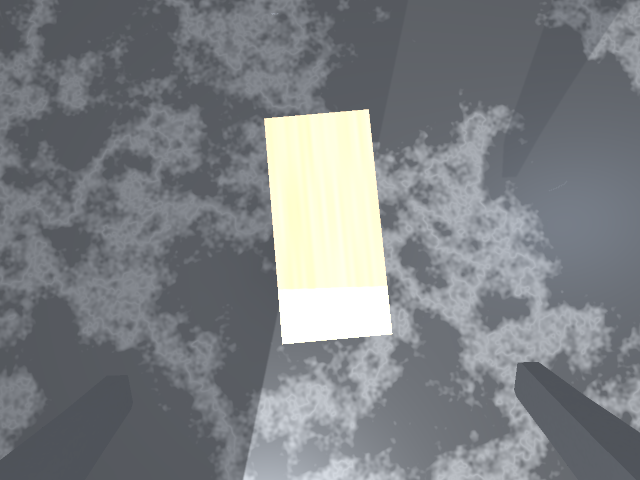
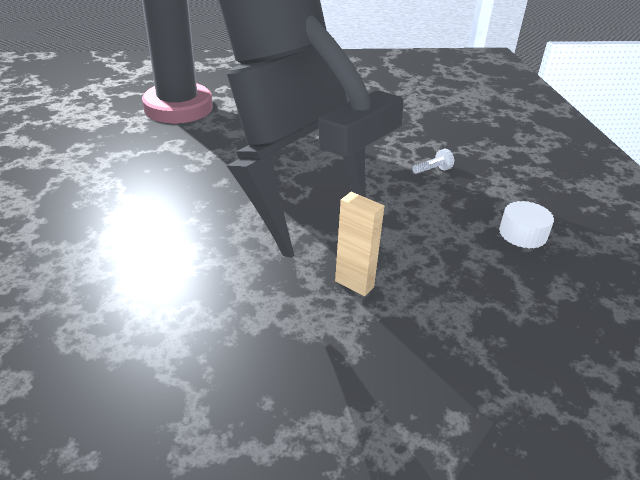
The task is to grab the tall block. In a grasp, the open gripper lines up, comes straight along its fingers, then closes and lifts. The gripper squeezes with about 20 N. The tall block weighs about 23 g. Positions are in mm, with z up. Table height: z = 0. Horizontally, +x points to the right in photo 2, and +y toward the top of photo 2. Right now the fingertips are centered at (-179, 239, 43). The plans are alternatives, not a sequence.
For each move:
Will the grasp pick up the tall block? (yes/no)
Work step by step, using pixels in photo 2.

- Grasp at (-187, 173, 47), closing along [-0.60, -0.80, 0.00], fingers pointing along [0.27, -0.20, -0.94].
Open fingertips: (277, 311) and (352, 247)
Their height above the table: 47 mm
Way in: a finger hits the tall block at (342, 198).
Answer: no

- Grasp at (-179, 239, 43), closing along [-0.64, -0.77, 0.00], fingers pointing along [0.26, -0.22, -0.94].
Open fingertips: (290, 255) and (360, 206)
Their height above the table: 43 mm
Way in: clear.
Between the pads: nothing. They close 14 mm to the side of it.
Answer: no

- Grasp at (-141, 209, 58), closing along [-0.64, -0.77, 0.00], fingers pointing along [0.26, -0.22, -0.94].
Open fingertips: (339, 266) and (407, 212)
Their height above the table: 58 mm
Way in: clear.
The fingers overlap it by 31 mm from their tips.
Width at the pads: 14 mm
Once gripped, the pads press on it head-on.
Weight: about 23 g
Center of mass: (358, 245)
The pads can hold that.
Answer: yes

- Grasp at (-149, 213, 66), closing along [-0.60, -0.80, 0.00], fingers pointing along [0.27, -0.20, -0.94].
Open fingertips: (332, 255) and (396, 200)
Their height above the table: 66 mm
Way in: clear.
The fingers overlap it by 22 mm from their tips.
Width at the pads: 14 mm
Once gripped, the pads press on it head-on.
Weight: about 23 g
Center of mass: (358, 245)
The pads can hold that.
Answer: yes

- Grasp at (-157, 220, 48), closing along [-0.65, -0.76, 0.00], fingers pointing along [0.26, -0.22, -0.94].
Open fingertips: (317, 266) and (387, 214)
Their height above the table: 48 mm
Way in: clear.
The fingers overlap it by 39 mm from their tips.
Width at the pads: 15 mm
Once gripped, the pads press on it head-on.
Weight: about 23 g
Center of mass: (358, 245)
The pads can hold that.
Answer: yes
